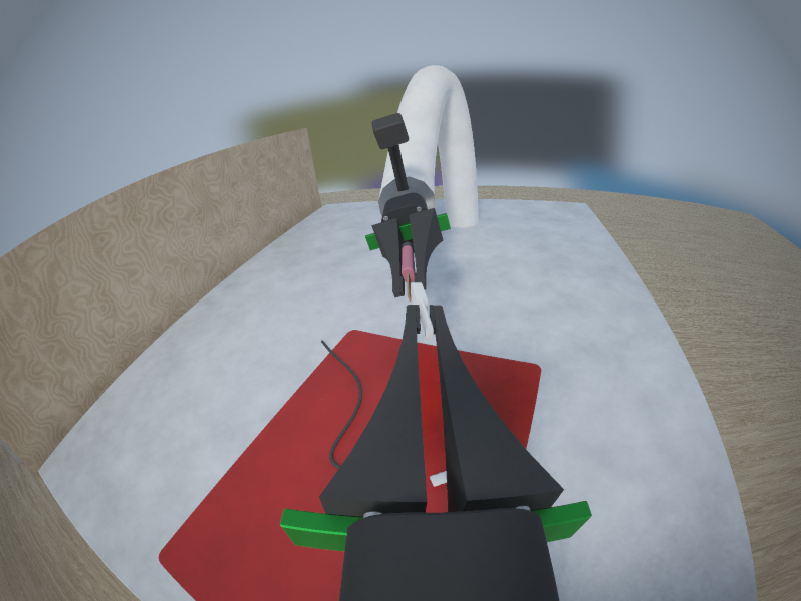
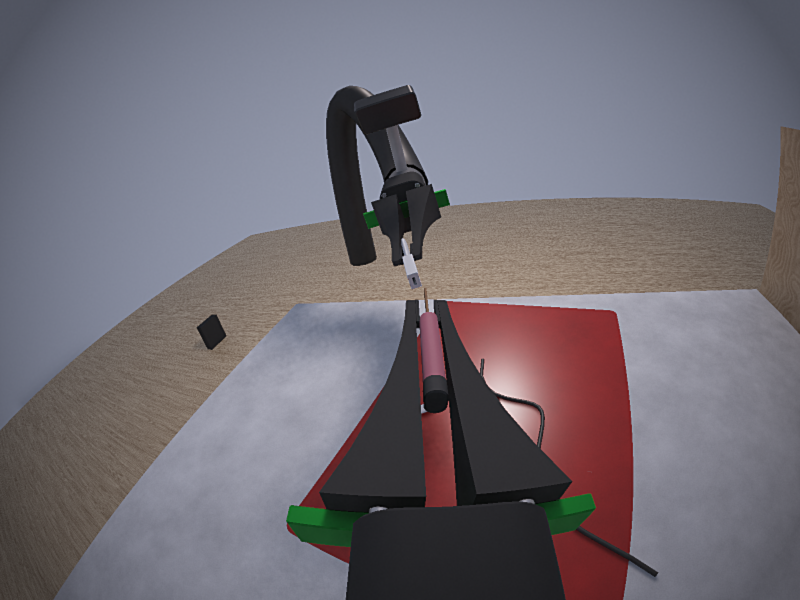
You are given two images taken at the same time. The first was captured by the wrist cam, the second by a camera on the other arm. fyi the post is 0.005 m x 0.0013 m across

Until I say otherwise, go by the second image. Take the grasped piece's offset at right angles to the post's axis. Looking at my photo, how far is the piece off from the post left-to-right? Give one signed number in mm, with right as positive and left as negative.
-5.7 mm
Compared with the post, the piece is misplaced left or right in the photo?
Left
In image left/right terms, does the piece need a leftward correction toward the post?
No
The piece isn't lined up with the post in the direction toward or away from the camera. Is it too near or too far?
Too near
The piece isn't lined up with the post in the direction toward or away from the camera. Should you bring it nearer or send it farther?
Farther
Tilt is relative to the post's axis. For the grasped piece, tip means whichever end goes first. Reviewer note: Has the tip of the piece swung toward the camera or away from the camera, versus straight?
The tip has swung 4° away from the camera.
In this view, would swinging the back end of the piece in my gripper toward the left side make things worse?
Yes
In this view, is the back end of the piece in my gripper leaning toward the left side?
Yes
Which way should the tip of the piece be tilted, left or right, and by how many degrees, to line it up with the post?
Left, 6 degrees
